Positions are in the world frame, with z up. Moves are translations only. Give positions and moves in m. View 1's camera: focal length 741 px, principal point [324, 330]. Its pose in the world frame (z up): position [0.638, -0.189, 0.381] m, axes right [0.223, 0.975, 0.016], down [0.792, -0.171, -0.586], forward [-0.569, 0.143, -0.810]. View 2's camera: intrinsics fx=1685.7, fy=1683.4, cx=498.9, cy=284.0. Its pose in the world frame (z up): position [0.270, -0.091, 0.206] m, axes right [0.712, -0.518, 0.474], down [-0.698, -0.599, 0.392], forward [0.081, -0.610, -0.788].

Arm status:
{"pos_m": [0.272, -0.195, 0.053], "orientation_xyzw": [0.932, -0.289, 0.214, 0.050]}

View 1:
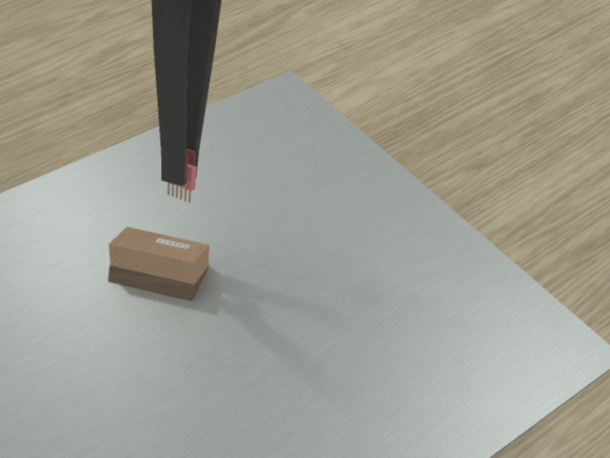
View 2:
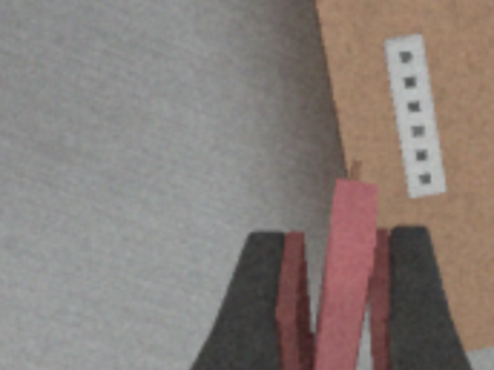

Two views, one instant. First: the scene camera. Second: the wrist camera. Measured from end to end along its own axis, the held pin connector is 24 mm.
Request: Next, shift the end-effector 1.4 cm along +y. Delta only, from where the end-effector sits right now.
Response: [0.000, 0.014, 0.000]
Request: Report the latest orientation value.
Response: [0.932, -0.289, 0.214, 0.050]
